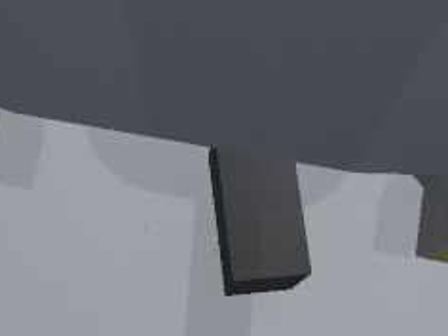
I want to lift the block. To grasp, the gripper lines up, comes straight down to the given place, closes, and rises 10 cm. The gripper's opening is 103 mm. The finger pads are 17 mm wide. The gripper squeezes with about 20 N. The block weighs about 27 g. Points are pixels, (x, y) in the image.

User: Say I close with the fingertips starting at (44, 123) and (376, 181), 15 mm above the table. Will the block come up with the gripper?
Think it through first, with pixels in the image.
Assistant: Way in: clear.
The fingers overlap it by 15 mm from their tips.
Width at the pads: 26 mm
Once gripped, the pads press on it about 5° from head-on.
Weight: about 27 g
Center of mass: (254, 209), 17 mm horizontally from the middle of where it's gripped
The pads can hold that.
Answer: Yes.
